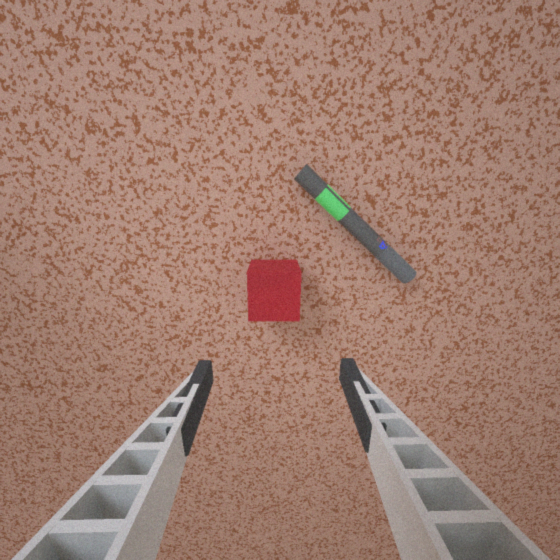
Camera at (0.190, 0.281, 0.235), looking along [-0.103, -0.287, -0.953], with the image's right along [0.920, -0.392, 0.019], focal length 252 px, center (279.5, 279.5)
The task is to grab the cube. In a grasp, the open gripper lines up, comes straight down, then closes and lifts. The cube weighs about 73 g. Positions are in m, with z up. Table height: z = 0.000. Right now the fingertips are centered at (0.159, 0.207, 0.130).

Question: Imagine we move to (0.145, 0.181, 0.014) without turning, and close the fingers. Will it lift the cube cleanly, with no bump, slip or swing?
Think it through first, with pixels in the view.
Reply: Open fingertips: (241, 319) and (305, 318)
Their height above the table: 0.014 m
Way in: clear.
Between the pads: nothing. They close 0.007 m to the side of it.
Answer: No.

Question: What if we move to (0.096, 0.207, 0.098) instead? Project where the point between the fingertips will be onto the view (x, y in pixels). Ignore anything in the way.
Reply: (185, 371)

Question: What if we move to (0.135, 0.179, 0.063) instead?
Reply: (262, 352)

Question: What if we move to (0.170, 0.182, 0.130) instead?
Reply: (315, 400)

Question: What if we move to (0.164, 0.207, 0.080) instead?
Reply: (283, 319)

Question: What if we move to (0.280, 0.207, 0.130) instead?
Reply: (526, 275)

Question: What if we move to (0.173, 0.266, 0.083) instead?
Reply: (258, 235)

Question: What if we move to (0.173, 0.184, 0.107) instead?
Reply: (313, 366)

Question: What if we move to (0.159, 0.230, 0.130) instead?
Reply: (257, 333)
